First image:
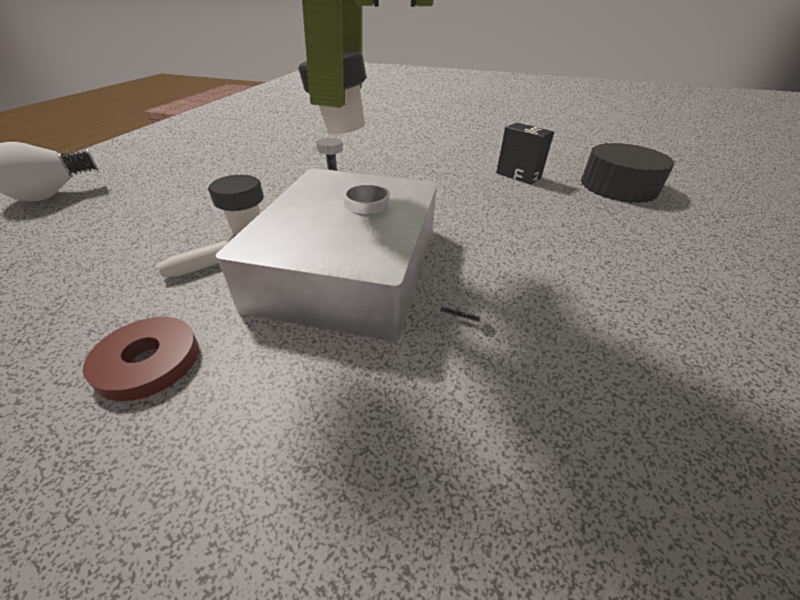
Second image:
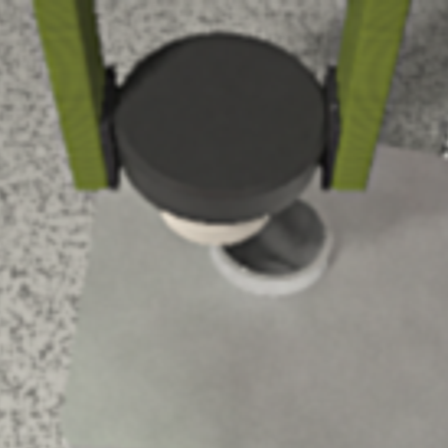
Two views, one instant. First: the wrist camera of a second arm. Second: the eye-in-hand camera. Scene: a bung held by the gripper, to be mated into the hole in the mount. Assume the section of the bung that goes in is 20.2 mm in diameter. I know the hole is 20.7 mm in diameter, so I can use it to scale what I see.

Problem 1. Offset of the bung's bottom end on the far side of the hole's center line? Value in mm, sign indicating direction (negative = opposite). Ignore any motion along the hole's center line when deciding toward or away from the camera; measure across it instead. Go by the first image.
13
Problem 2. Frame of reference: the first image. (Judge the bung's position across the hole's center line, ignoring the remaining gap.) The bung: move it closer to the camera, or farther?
Closer
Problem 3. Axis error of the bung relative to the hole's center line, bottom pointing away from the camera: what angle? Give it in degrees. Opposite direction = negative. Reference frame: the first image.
-1
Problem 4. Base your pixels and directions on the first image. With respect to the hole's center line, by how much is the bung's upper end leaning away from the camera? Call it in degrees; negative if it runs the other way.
1
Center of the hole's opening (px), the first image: [366, 193]
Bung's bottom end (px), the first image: [346, 127]
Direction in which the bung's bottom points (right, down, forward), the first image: [0.16, 0.75, 0.65]
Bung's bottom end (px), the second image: [215, 194]
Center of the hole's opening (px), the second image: [272, 232]
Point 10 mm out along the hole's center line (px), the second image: [275, 203]
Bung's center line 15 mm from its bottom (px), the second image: [218, 151]
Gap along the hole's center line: 27 mm
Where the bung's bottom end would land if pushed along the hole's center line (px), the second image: [213, 277]
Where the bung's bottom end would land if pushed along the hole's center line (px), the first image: [350, 182]
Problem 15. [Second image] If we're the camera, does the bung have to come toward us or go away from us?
away from us
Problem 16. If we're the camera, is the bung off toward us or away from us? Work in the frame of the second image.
toward us
